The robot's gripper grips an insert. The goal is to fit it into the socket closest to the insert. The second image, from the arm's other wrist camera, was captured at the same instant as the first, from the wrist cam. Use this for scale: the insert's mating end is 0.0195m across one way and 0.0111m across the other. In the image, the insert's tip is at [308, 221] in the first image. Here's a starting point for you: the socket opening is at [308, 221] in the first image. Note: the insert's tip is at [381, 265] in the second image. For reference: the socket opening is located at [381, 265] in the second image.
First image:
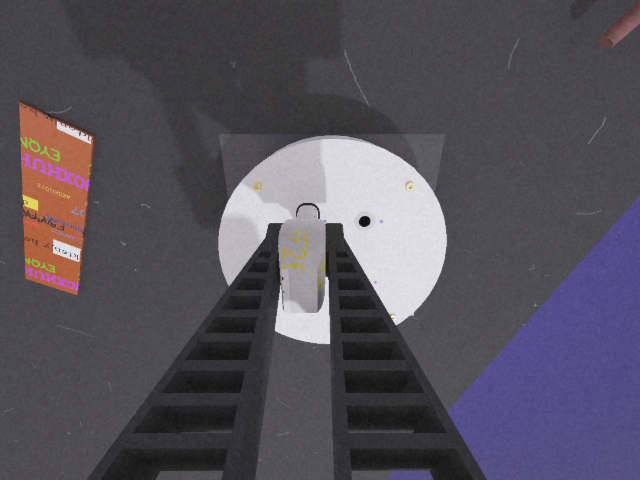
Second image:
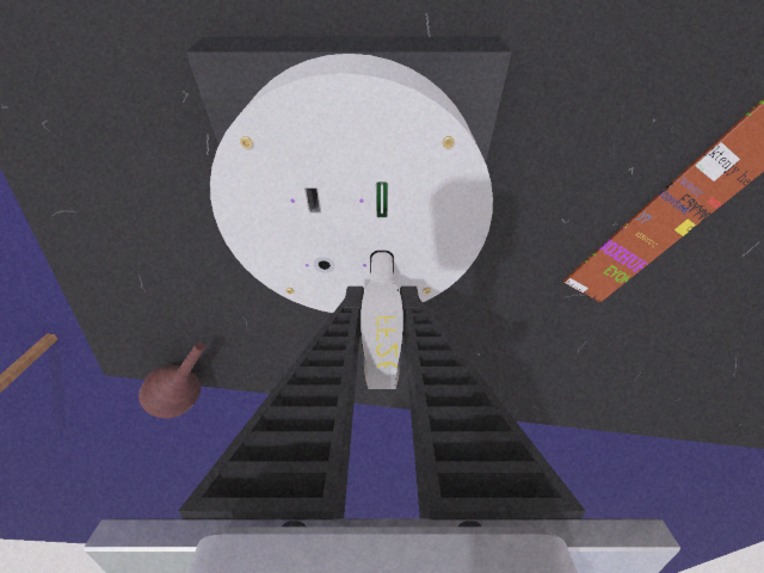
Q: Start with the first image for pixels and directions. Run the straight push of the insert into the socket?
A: Yes. It's lined up and straight, so slide it straight in.
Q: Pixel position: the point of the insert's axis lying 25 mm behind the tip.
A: [306, 239]
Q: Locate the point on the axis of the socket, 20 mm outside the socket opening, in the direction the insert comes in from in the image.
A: [306, 235]
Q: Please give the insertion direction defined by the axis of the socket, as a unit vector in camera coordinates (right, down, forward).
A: [0.00, -0.41, 0.91]
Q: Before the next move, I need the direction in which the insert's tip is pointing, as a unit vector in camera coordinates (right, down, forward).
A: [0.00, -0.41, 0.91]
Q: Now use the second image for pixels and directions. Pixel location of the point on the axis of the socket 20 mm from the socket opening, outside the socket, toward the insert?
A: [381, 291]
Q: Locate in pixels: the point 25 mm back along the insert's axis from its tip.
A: [381, 299]
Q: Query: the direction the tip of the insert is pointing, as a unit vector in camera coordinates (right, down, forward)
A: [0.00, -0.72, 0.70]
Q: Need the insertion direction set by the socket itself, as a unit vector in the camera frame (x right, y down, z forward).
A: [0.00, -0.72, 0.70]
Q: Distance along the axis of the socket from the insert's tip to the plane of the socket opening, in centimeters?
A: 0.02 cm
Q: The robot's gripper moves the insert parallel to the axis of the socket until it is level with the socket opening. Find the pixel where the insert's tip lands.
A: [381, 265]
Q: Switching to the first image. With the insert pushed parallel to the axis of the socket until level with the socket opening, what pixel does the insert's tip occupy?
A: [308, 221]
